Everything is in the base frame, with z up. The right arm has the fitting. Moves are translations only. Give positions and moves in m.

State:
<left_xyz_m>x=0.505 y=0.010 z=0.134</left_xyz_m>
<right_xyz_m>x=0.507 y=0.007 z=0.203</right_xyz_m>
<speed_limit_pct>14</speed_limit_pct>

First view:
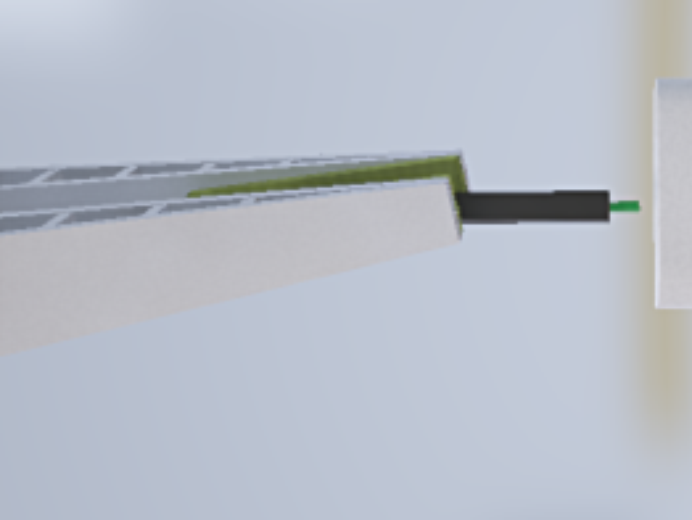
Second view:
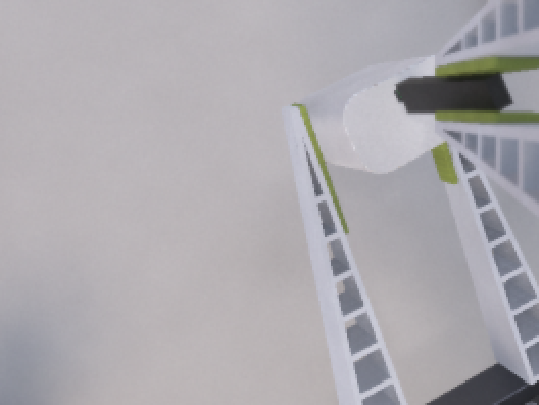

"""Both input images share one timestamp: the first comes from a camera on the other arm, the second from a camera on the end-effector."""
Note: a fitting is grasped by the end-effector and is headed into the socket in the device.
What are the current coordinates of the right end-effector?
x=0.507 y=0.007 z=0.203
